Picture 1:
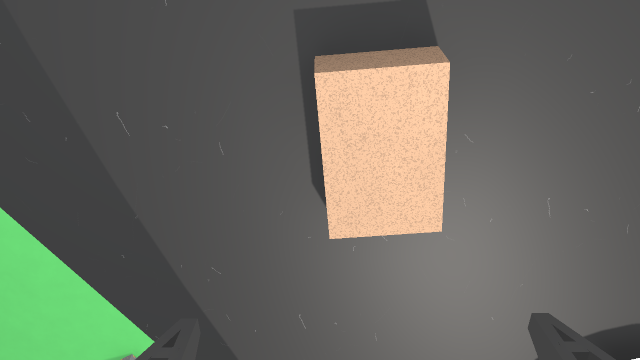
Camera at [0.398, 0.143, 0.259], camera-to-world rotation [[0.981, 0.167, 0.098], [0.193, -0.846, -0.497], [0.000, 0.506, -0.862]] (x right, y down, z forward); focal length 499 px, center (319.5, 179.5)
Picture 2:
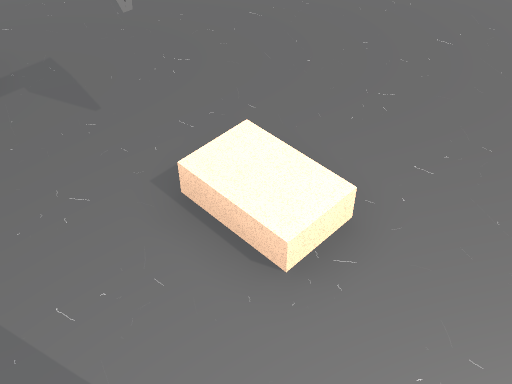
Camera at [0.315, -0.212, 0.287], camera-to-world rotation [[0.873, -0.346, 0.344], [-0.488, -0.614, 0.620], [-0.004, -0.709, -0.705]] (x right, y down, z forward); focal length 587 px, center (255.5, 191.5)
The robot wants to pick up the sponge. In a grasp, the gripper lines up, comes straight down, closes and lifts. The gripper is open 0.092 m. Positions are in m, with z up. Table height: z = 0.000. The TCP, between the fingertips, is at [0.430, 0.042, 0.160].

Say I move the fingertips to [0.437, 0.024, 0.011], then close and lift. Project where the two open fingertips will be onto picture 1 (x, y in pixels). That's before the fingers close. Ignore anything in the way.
[265, 147] and [431, 144]

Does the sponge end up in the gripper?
No.
